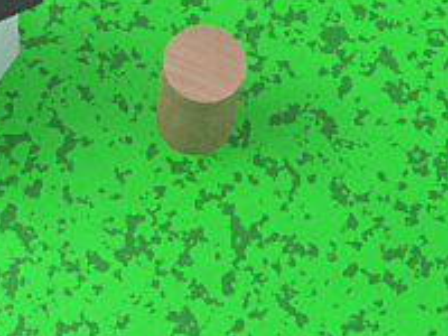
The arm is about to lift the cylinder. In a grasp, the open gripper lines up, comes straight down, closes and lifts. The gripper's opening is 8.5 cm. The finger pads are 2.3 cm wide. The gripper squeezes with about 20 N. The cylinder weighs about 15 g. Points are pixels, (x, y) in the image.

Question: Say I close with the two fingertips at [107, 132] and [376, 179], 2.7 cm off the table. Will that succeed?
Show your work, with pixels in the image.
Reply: Way in: clear.
The fingers overlap it by 2.0 cm from their tips.
They only catch its edge, so the first finger pushes it aside.
Answer: No
